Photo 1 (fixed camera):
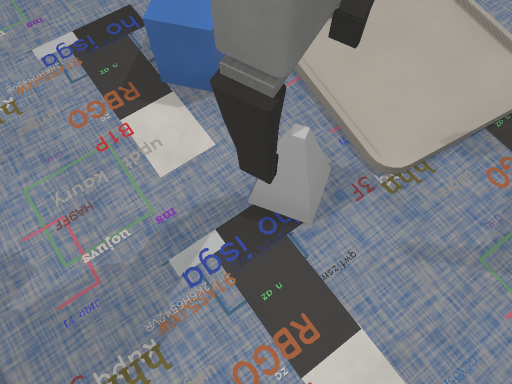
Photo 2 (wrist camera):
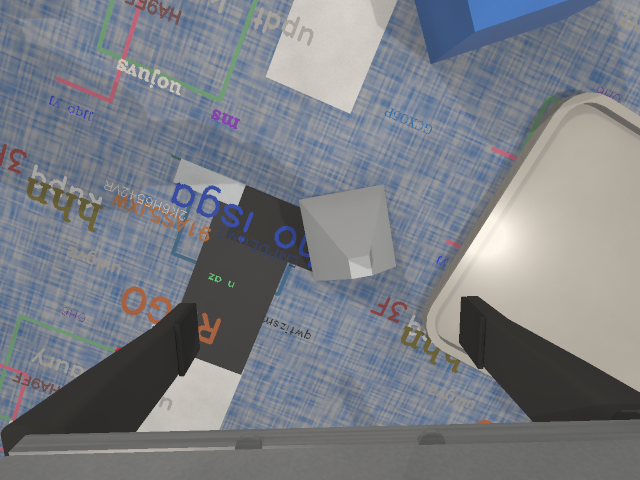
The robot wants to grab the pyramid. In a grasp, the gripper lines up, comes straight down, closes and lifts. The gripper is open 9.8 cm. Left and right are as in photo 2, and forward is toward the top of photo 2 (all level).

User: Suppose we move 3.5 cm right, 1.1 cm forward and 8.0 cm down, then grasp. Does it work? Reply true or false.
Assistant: true
